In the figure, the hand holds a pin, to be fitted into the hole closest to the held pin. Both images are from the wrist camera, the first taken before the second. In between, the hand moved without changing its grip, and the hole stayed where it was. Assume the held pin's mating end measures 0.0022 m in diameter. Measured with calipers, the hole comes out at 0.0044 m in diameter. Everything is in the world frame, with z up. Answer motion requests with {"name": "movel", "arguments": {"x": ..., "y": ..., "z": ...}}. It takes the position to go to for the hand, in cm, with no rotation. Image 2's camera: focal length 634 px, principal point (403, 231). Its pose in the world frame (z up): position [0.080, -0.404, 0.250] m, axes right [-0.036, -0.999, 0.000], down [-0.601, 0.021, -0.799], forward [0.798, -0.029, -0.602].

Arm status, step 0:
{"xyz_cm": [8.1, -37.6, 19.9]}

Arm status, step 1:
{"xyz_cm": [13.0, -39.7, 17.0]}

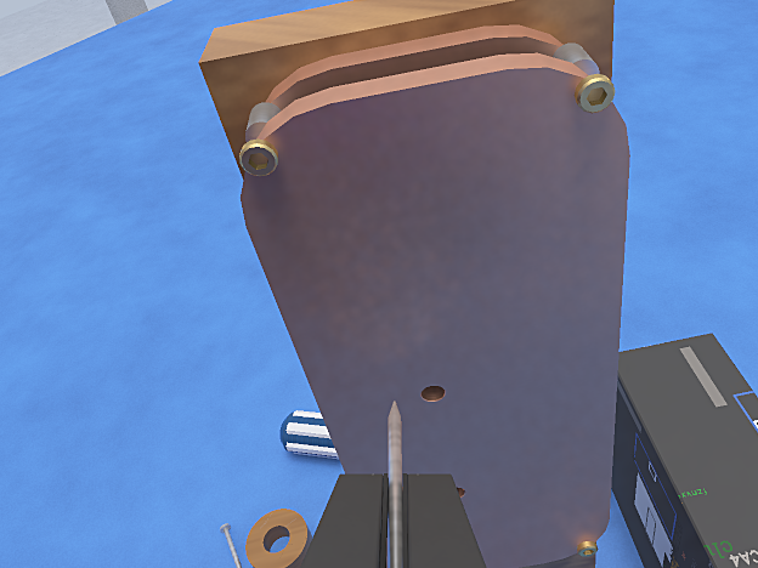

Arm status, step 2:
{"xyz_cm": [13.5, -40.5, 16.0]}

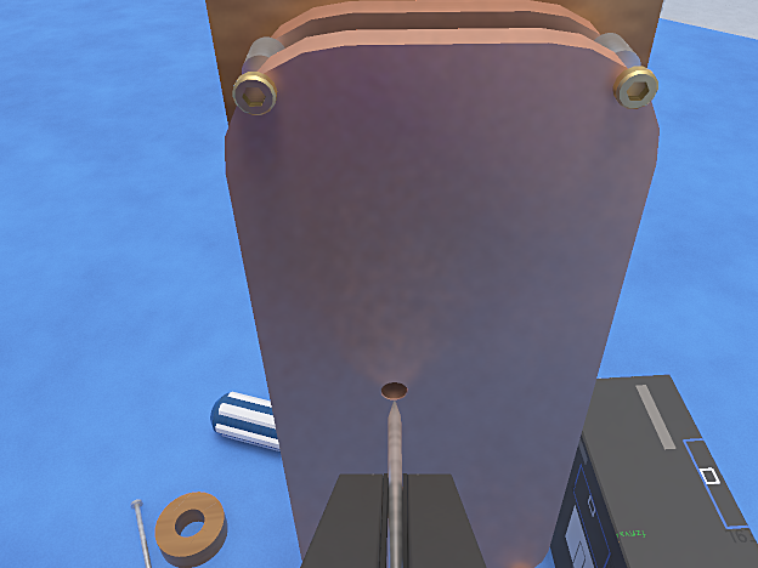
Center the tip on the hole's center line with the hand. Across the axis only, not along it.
{"name": "movel", "arguments": {"x": 13.5, "y": -40.5, "z": 16.1}}
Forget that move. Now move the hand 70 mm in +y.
{"name": "movel", "arguments": {"x": 13.5, "y": -33.5, "z": 16.0}}
